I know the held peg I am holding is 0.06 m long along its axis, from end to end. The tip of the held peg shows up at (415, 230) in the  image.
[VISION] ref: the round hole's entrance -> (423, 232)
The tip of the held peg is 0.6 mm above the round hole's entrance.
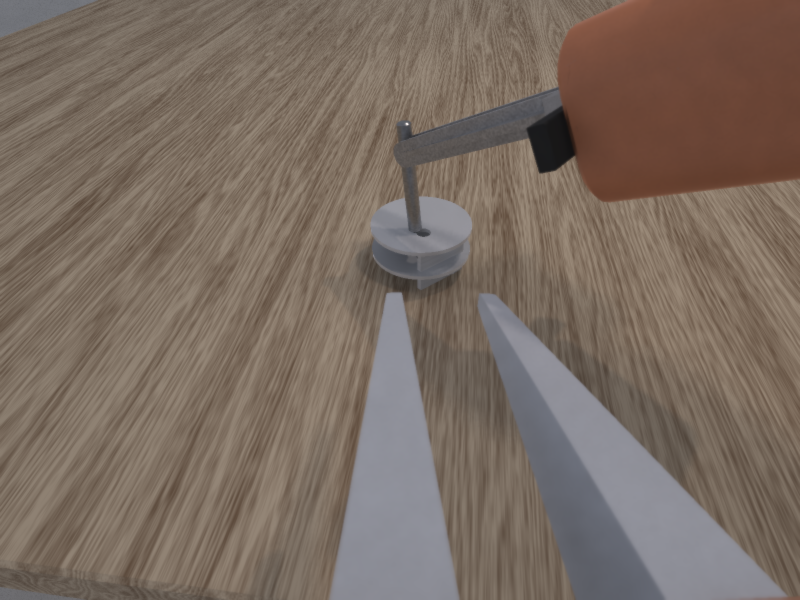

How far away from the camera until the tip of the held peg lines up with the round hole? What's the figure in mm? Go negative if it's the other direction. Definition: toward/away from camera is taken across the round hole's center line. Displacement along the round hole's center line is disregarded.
-1
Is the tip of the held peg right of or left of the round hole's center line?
Left
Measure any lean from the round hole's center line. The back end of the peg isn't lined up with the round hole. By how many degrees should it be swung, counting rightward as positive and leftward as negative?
+6°
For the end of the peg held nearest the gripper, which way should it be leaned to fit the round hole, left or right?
right
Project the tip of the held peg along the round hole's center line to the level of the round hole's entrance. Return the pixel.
(415, 231)
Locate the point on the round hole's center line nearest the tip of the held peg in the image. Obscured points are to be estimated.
(423, 231)
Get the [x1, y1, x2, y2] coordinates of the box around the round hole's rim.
[416, 228, 430, 236]
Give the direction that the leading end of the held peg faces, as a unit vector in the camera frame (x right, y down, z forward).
[0.11, 0.83, 0.55]
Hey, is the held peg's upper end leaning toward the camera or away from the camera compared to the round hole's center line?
Away
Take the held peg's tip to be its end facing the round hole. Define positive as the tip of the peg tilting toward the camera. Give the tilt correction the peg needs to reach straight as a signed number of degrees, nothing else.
-8
